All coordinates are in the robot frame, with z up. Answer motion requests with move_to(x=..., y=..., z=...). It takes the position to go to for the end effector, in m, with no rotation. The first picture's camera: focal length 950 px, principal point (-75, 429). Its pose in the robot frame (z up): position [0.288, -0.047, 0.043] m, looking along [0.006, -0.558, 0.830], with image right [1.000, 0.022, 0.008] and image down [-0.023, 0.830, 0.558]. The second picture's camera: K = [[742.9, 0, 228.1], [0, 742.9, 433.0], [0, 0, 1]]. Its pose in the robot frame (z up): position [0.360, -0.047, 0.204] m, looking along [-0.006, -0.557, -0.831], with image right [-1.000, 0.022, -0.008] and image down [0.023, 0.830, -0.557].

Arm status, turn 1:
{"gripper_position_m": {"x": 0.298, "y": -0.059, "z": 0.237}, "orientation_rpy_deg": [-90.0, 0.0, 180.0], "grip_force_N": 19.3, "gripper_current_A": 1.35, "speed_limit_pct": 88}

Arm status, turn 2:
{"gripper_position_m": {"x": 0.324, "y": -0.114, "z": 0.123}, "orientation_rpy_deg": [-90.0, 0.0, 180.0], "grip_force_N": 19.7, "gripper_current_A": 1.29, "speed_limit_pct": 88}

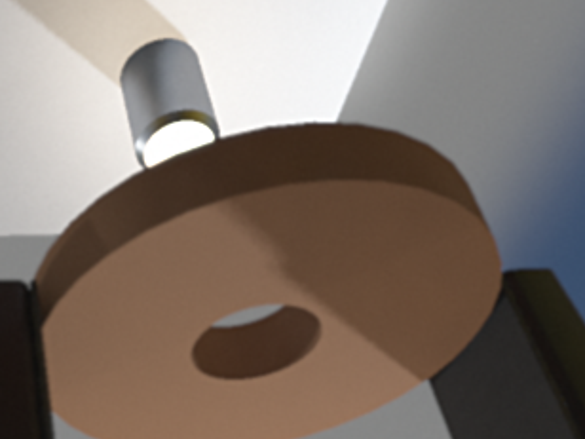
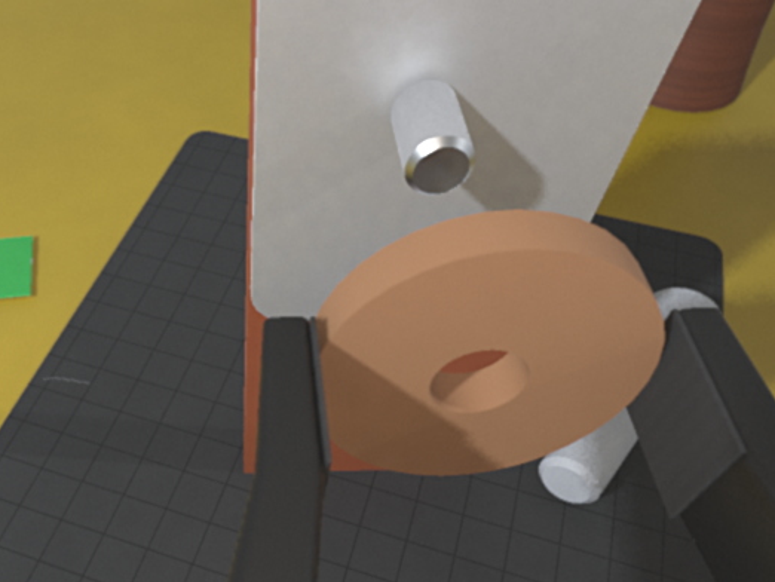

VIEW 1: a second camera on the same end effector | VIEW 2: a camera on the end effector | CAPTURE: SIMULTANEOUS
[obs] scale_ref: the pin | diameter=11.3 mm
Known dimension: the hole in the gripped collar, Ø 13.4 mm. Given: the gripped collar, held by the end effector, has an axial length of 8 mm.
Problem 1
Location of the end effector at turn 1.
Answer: {"x": 0.298, "y": -0.059, "z": 0.237}
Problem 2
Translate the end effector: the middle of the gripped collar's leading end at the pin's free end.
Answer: move_to(x=0.324, y=-0.145, z=0.130)
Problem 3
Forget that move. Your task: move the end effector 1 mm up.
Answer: move_to(x=0.324, y=-0.114, z=0.124)
